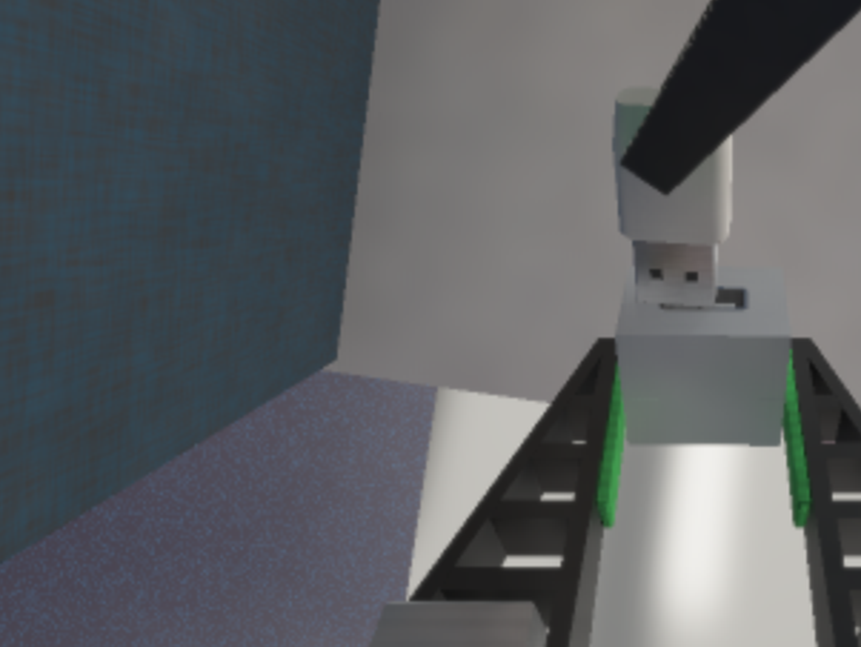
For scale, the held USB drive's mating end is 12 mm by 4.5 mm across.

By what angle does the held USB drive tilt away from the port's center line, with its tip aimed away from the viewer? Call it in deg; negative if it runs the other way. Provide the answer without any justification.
1
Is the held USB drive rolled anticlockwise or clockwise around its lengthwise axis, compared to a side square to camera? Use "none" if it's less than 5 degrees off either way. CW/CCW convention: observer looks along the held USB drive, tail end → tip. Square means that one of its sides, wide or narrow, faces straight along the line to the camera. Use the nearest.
clockwise
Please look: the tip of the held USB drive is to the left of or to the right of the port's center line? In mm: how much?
left, 4.3 mm
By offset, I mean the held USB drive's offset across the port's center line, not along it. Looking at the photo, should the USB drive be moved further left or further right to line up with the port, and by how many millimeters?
Further right, 4.3 mm
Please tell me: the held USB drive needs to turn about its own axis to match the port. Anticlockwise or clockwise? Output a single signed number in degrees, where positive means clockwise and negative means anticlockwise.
-6
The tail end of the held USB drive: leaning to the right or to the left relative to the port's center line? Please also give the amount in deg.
right, 1 degree
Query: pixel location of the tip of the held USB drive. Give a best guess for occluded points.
x=677, y=297
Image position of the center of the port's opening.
x=704, y=298
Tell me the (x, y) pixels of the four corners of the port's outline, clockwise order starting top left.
x=665, y=289, x=743, y=289, x=744, y=308, x=663, y=307
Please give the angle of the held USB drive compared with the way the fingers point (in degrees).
35 degrees
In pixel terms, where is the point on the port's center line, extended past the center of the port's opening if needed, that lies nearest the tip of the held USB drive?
x=704, y=297
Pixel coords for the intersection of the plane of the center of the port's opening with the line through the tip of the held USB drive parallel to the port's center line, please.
x=677, y=298
